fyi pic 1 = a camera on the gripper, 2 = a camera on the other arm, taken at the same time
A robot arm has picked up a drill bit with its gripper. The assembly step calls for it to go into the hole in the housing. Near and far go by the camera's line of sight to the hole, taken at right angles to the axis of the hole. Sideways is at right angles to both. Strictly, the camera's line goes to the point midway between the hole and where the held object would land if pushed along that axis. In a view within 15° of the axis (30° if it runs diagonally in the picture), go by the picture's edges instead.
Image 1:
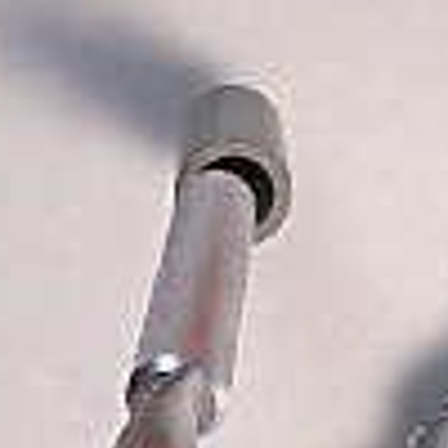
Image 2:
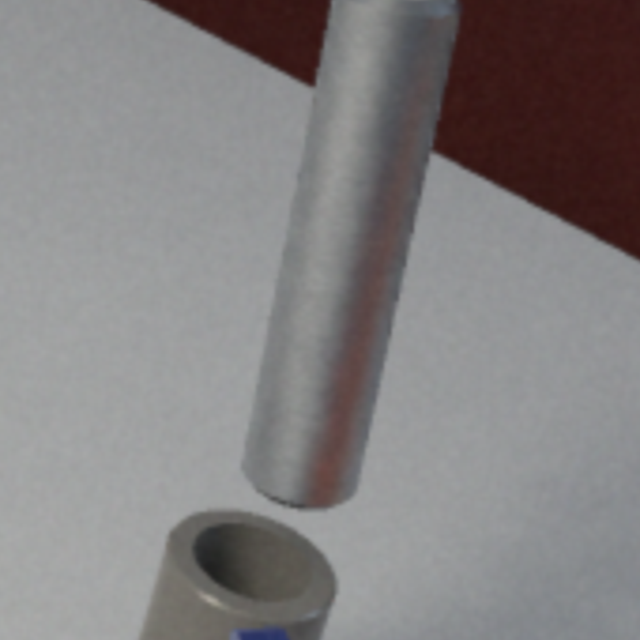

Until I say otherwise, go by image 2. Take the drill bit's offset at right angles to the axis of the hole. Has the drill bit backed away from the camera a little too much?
Yes
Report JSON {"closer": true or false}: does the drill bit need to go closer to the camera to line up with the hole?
{"closer": true}
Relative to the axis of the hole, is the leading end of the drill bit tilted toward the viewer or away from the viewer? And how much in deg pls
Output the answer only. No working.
toward, 5.7 degrees
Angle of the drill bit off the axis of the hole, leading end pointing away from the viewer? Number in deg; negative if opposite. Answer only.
-5.7
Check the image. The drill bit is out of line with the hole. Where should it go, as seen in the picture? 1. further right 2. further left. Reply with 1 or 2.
2
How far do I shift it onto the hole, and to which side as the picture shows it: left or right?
2.1 mm to the left
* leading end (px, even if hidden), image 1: (216, 204)
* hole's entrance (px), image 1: (233, 194)
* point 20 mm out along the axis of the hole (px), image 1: (234, 238)
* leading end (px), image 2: (296, 486)
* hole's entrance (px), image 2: (252, 561)
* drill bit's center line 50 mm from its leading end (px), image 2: (387, 47)
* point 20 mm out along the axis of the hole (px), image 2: (299, 411)
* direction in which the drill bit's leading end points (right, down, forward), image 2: [-0.10, 0.93, 0.36]
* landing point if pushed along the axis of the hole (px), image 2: (274, 556)
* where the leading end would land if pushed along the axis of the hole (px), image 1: (216, 184)
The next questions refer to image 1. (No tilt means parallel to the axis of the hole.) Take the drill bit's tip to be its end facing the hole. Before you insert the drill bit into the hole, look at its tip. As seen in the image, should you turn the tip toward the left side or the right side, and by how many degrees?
The left side, 4.7 degrees
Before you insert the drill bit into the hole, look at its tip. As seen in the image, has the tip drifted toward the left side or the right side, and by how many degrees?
The right side, 4.7 degrees
